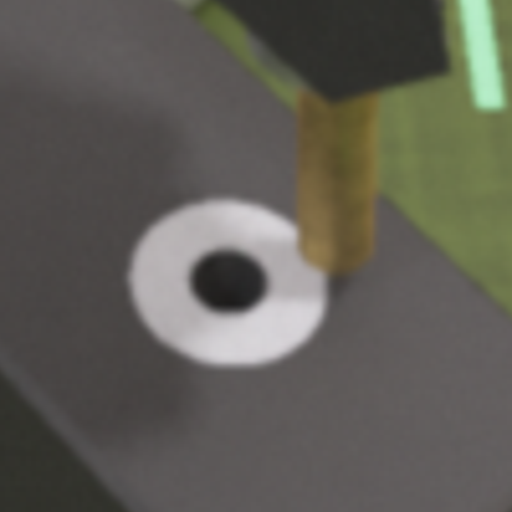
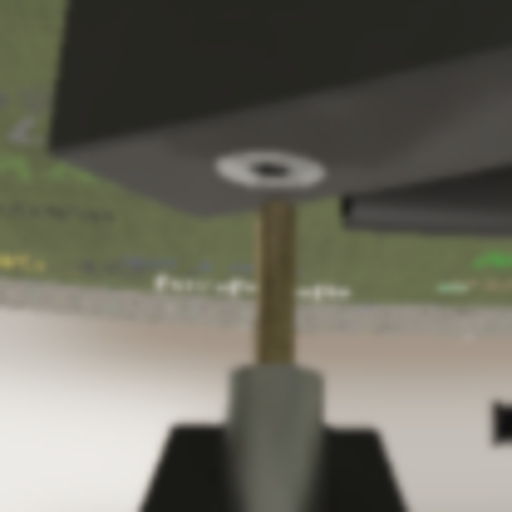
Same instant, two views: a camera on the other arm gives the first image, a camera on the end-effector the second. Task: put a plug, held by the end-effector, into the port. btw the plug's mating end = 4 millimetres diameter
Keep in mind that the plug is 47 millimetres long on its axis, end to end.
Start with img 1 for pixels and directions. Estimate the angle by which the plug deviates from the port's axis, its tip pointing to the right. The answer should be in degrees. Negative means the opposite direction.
6
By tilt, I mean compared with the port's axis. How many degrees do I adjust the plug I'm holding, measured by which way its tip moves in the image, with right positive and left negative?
-6°
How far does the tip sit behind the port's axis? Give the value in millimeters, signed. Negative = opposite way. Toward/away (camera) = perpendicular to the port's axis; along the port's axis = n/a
1.9
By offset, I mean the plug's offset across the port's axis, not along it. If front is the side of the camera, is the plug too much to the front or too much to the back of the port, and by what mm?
Too much to the back, 1.9 mm.
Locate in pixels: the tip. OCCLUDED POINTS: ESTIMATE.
(335, 250)
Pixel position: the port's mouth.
(228, 282)
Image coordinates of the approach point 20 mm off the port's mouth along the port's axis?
(265, 39)
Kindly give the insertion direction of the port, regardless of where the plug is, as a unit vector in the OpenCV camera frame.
[-0.06, 0.71, 0.70]
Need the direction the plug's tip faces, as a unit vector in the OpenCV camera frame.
[0.05, 0.73, 0.69]
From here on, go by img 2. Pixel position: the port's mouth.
(270, 170)
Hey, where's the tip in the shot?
(277, 204)
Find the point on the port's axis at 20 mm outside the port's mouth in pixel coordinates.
(260, 371)
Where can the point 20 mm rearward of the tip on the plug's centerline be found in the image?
(274, 395)
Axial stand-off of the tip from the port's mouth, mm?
1.9 mm
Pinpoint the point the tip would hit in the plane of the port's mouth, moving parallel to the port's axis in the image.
(278, 187)
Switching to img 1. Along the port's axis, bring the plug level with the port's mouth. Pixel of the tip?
(331, 271)
